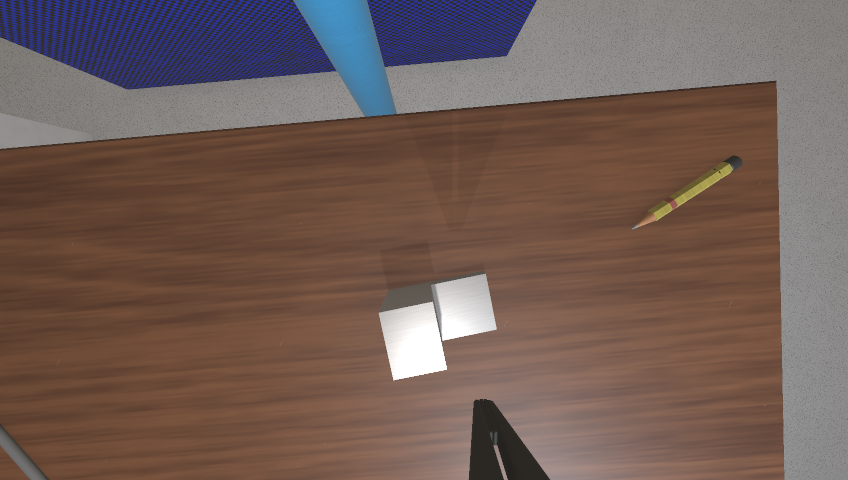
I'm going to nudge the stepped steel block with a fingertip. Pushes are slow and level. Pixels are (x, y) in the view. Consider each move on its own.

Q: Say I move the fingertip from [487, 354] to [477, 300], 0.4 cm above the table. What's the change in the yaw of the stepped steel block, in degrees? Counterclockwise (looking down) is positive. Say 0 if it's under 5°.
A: 27

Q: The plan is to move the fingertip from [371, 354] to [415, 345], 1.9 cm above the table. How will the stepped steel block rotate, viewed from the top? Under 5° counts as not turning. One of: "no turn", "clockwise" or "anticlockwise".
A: anticlockwise

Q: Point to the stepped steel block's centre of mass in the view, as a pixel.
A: [424, 320]

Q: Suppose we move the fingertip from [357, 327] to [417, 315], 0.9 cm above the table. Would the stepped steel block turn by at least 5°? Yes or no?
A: No

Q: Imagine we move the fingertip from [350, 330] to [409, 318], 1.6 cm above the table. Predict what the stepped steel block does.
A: It slides along with almost no turn.
